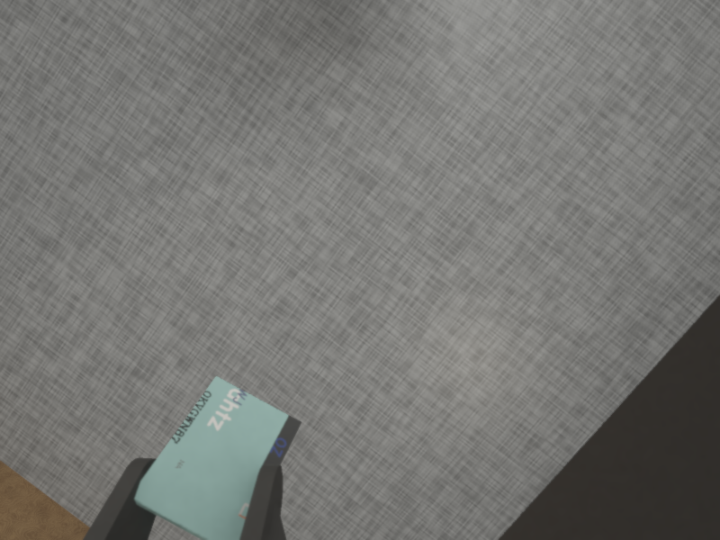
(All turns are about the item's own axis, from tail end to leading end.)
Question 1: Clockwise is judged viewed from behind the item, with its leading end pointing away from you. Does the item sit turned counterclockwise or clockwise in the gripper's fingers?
clockwise
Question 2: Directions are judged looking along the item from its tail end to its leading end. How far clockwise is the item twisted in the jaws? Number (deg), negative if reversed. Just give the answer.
20
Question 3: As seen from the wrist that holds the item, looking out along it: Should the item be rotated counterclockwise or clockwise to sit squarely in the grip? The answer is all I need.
counterclockwise
